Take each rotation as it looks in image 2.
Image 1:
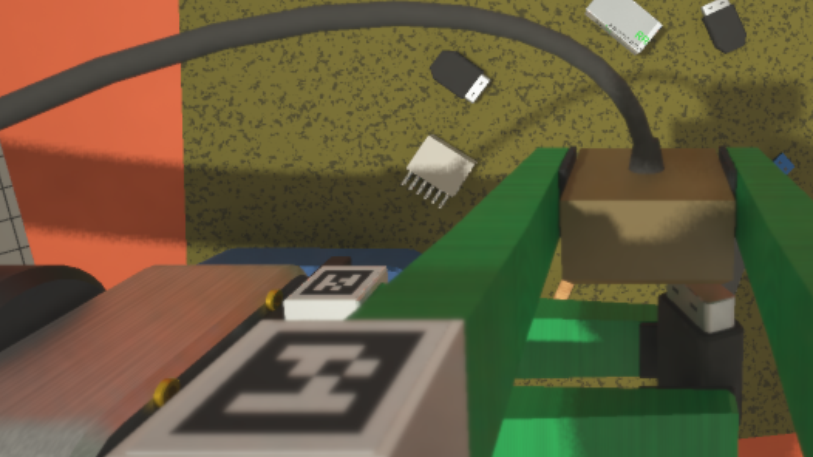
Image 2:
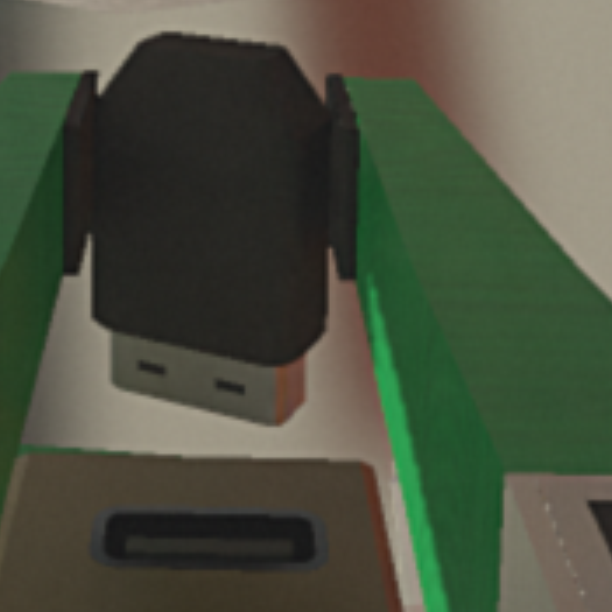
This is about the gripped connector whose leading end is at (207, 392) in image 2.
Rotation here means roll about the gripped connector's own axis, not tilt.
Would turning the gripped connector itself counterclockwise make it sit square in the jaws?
Yes
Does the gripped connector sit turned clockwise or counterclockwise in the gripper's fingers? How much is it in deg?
25° clockwise
